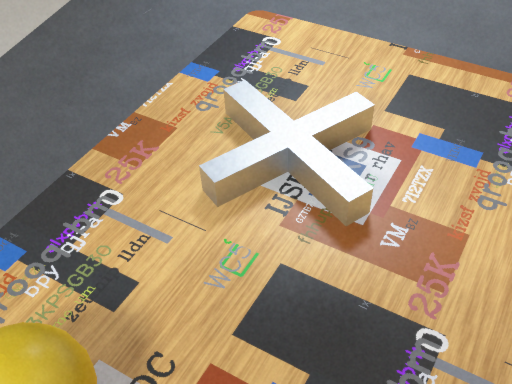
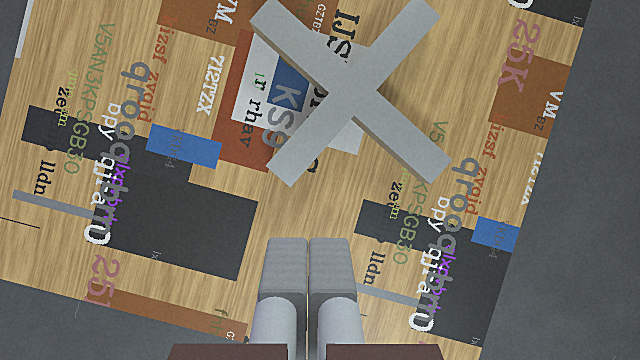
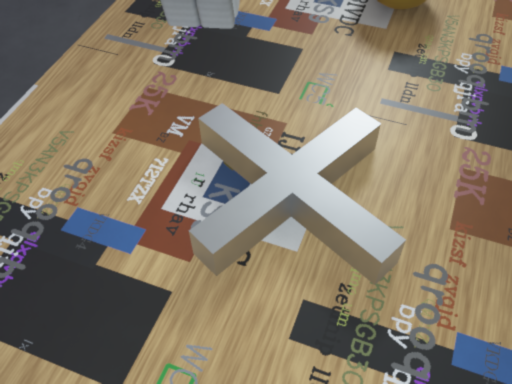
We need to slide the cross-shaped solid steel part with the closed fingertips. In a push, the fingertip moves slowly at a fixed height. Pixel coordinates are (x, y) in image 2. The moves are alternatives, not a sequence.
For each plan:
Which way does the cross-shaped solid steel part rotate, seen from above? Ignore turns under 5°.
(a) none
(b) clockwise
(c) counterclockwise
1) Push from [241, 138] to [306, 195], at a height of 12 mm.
c
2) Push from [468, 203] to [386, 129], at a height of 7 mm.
a
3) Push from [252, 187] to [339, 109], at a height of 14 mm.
a
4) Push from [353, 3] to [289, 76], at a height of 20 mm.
c
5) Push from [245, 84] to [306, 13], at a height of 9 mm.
b
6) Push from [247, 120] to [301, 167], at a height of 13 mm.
c
